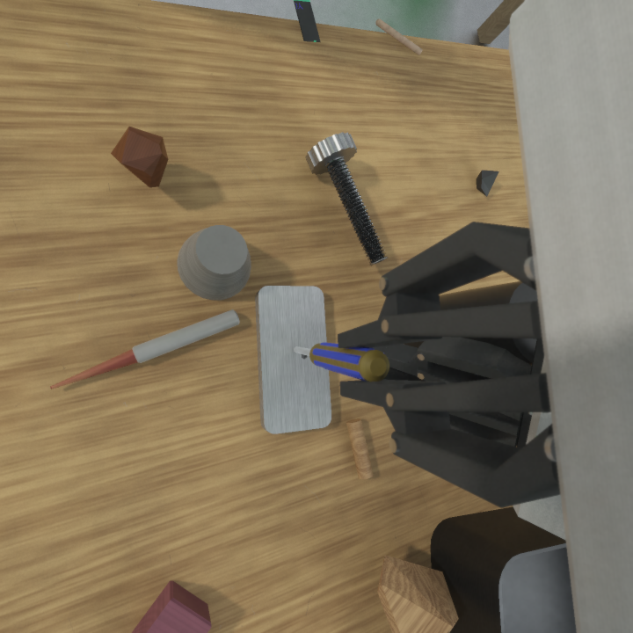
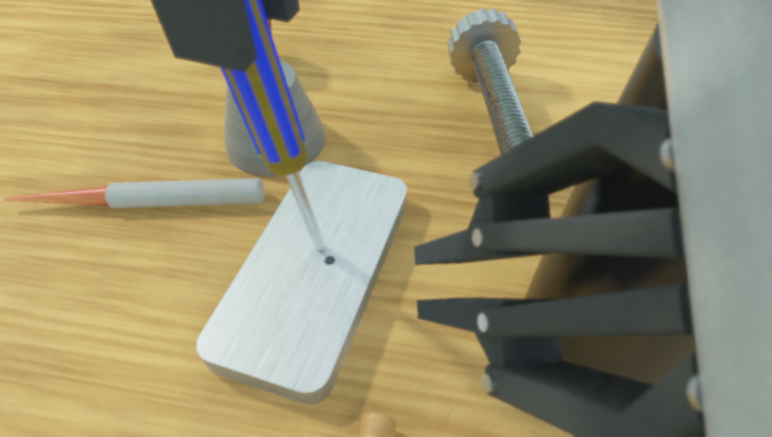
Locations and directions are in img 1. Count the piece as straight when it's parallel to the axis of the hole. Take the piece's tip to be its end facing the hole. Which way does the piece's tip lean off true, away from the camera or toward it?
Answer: Away

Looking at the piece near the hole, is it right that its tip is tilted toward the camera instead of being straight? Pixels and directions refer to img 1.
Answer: No

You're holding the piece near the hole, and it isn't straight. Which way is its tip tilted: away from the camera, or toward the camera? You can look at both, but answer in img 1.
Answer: away

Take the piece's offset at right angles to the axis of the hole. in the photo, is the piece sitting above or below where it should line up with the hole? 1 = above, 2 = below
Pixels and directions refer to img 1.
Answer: 1

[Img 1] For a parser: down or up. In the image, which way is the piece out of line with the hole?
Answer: up

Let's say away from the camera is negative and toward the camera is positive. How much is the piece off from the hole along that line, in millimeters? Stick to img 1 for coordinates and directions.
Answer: +5.6 mm

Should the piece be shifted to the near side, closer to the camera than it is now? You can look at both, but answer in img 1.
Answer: No

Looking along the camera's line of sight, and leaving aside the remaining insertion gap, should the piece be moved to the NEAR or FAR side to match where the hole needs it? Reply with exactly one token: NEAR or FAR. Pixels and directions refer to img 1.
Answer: FAR

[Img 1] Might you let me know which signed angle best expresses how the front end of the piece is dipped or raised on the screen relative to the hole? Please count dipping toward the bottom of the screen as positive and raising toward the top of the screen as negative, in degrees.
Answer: -6.0°
